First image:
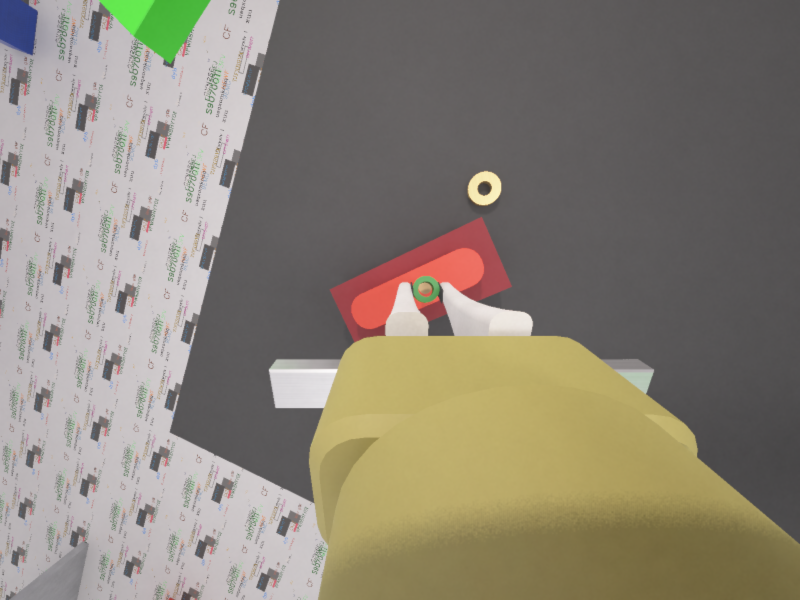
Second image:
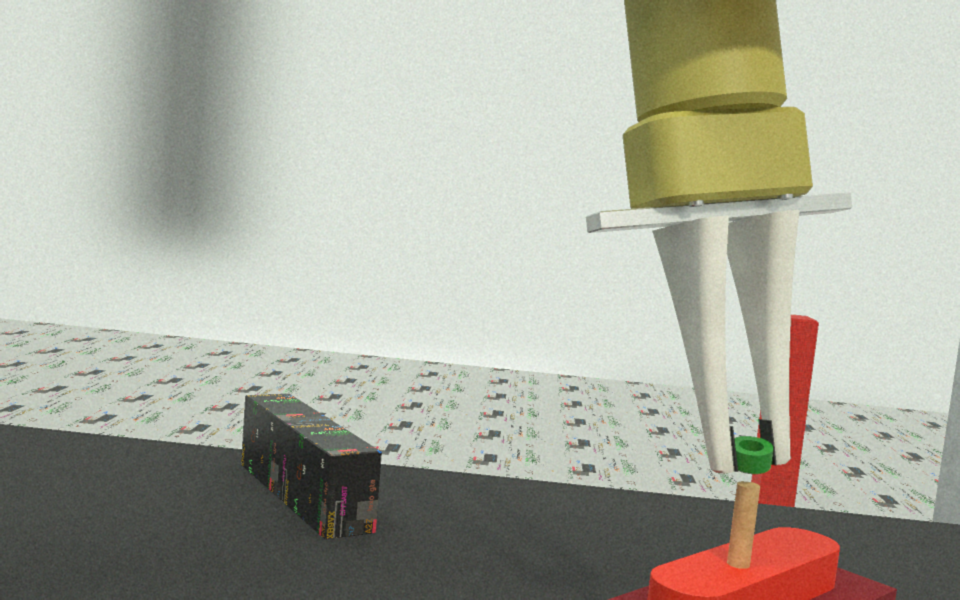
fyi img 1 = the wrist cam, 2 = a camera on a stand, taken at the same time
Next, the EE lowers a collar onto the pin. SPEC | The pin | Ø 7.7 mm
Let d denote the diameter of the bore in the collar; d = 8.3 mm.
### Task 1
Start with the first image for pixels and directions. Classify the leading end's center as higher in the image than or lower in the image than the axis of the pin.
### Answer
lower

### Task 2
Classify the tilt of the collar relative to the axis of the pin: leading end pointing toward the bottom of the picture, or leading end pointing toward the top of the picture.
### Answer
down

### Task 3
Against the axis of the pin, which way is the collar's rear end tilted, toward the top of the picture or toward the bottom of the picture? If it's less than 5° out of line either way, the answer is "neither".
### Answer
up
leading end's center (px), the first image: (424, 290)
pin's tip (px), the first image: (425, 287)
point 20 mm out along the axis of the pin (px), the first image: (423, 290)
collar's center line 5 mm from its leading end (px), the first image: (425, 289)
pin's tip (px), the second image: (748, 484)
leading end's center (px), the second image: (749, 464)
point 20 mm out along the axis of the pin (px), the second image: (755, 428)
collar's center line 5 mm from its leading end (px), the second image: (750, 451)
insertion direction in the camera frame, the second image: [-0.09, 0.99, 0.12]
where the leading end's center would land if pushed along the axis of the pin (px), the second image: (746, 483)
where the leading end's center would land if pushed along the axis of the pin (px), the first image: (425, 288)

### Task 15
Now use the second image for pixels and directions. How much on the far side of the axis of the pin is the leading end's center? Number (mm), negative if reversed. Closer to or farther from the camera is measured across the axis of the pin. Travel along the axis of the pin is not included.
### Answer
0.7
